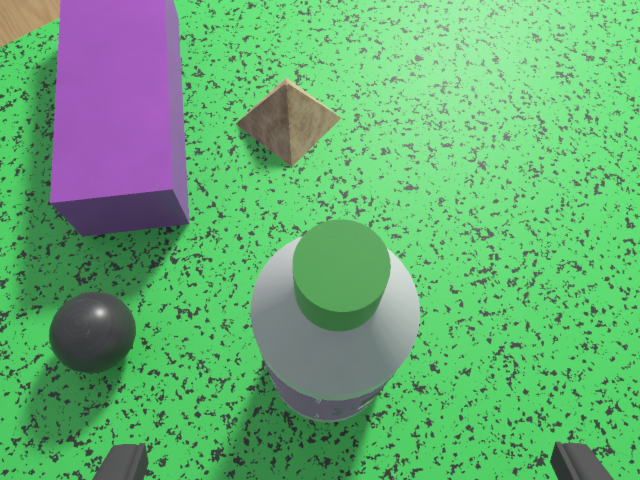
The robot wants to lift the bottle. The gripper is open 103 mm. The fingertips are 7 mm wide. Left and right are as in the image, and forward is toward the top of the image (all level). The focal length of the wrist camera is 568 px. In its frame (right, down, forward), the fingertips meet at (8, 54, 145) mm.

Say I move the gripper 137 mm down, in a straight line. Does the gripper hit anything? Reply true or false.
false

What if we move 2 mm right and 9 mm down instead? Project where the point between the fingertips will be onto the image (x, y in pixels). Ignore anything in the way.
(356, 452)

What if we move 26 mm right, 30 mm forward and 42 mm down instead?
(418, 364)
